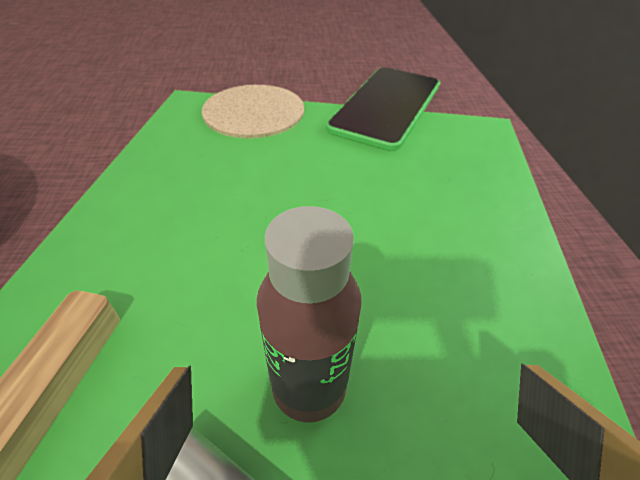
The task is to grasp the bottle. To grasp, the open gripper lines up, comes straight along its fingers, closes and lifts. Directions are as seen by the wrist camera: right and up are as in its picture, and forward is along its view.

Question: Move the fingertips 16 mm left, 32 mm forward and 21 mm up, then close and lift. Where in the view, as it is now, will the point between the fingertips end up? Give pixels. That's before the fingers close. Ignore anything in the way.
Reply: (310, 308)

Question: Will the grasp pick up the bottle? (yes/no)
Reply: yes

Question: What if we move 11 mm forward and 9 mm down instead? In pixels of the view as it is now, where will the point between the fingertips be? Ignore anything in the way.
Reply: (354, 405)

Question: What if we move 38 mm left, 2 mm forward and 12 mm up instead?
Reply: (236, 355)

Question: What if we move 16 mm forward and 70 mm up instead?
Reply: (352, 179)
